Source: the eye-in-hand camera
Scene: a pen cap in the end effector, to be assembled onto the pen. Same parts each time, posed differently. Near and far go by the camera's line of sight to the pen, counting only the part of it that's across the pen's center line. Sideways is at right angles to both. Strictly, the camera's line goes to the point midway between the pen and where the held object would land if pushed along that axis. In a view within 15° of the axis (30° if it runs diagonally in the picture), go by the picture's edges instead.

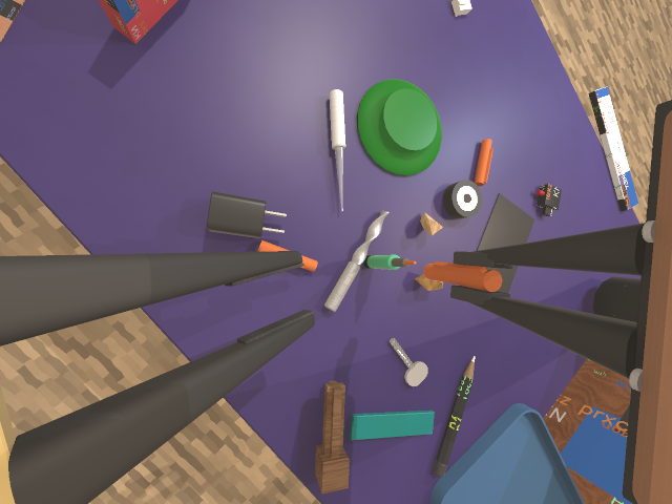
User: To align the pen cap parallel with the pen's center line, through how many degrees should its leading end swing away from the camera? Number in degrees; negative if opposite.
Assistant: -6
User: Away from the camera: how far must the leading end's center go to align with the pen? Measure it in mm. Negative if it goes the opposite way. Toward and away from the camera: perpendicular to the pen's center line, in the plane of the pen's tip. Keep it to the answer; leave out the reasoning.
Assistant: -0.4
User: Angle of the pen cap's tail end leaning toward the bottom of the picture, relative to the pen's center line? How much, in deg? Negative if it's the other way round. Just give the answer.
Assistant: 3
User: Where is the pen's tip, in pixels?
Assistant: (414, 262)
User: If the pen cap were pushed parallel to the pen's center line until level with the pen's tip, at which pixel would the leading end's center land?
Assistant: (415, 270)

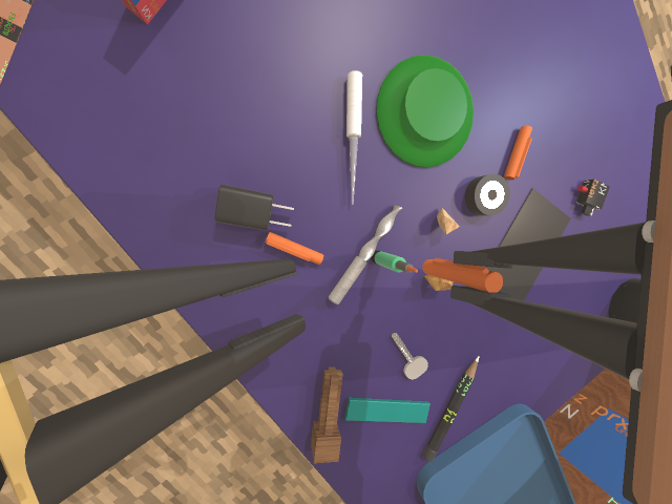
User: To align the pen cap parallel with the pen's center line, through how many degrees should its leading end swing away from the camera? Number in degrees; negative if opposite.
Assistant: 2
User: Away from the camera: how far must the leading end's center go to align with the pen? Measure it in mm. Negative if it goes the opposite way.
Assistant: -0.7
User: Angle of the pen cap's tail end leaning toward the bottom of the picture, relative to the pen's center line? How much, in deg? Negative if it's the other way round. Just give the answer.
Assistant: -2
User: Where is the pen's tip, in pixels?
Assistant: (416, 271)
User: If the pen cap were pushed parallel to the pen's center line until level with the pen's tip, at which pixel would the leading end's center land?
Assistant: (420, 264)

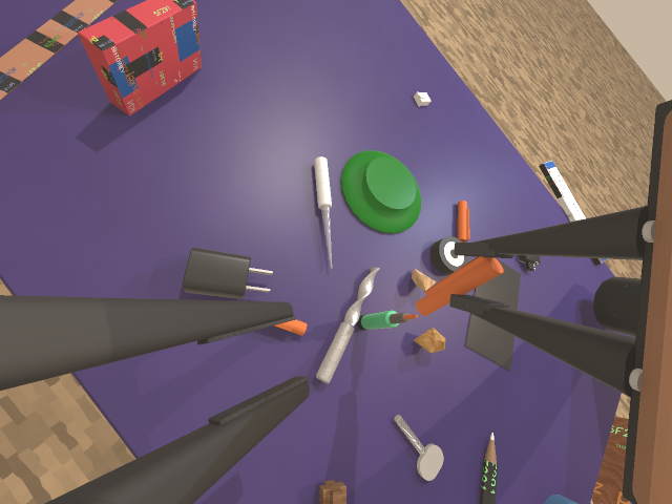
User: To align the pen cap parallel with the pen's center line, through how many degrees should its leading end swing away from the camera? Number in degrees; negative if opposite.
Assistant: 11
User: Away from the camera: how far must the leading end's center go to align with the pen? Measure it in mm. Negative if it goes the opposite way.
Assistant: 0.6
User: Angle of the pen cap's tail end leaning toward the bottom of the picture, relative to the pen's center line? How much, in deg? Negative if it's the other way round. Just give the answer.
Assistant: -17
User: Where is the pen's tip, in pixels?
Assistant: (416, 316)
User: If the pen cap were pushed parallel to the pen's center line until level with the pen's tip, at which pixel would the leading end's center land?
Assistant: (414, 309)

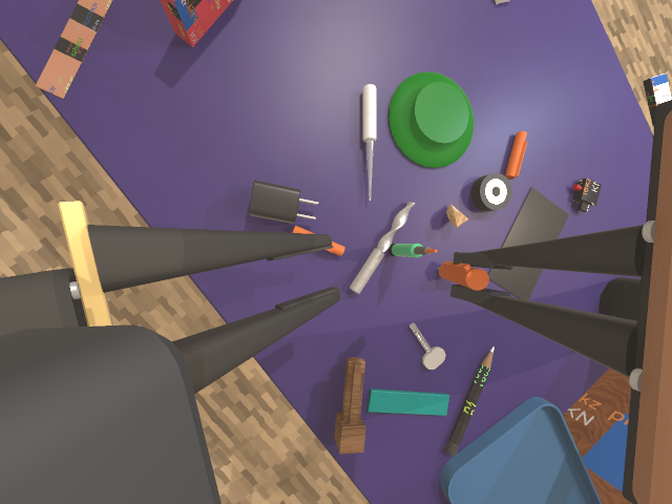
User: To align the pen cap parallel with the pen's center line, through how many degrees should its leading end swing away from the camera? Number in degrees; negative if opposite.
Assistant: -20
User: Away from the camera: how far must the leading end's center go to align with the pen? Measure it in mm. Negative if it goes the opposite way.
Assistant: 8.2
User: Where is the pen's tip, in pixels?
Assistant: (435, 250)
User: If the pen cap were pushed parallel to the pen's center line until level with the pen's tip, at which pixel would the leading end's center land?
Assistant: (423, 268)

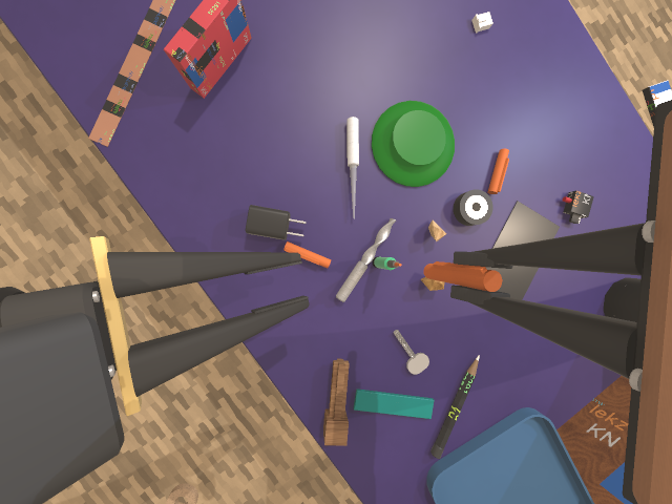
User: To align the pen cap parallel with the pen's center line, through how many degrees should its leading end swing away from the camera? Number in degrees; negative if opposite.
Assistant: 7
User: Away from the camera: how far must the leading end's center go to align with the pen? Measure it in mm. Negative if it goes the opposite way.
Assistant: -0.5
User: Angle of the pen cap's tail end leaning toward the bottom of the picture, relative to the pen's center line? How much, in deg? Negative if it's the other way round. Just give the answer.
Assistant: 1
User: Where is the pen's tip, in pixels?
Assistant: (400, 264)
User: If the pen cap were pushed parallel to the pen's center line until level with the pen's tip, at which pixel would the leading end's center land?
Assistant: (400, 267)

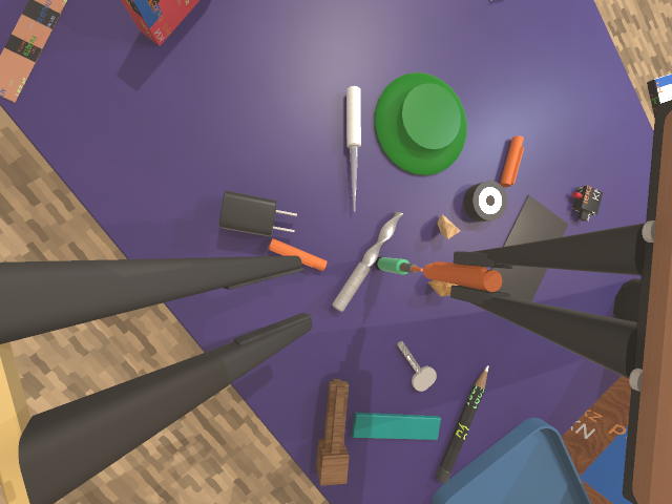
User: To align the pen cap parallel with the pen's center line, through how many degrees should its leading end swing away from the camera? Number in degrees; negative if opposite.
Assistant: 0
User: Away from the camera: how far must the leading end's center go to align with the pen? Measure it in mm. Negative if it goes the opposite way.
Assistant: 0.0
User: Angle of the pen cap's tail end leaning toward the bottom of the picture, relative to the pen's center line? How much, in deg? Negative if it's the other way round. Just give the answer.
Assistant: 0
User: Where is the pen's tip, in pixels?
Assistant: (421, 269)
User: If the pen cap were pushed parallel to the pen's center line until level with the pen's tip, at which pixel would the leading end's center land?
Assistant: (421, 269)

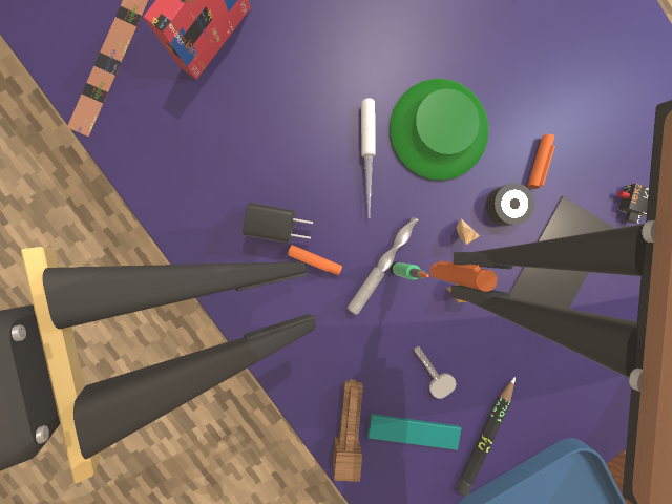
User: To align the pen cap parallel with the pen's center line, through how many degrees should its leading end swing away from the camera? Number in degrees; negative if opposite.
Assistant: 0
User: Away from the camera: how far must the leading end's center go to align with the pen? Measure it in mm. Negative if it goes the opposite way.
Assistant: -0.1
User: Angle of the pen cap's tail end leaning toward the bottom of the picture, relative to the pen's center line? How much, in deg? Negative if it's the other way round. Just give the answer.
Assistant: 1
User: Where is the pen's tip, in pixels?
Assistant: (427, 275)
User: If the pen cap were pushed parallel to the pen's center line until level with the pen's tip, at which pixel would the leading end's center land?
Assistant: (429, 269)

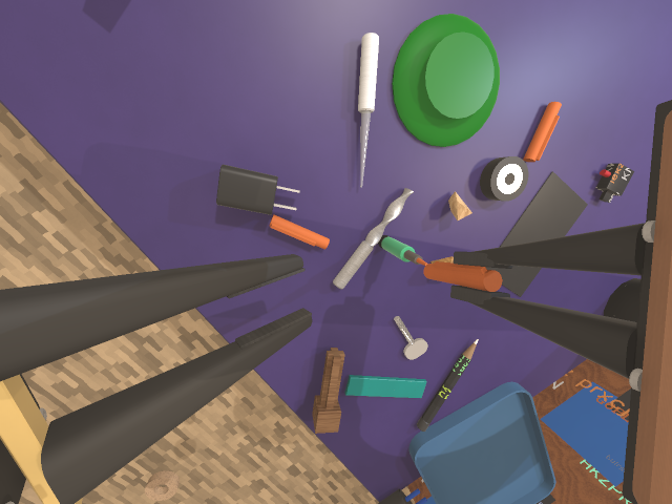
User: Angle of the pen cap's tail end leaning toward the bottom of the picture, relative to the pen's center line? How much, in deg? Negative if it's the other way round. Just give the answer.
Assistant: -12
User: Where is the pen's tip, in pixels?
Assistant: (426, 264)
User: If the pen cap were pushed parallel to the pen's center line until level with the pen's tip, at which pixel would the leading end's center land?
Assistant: (425, 268)
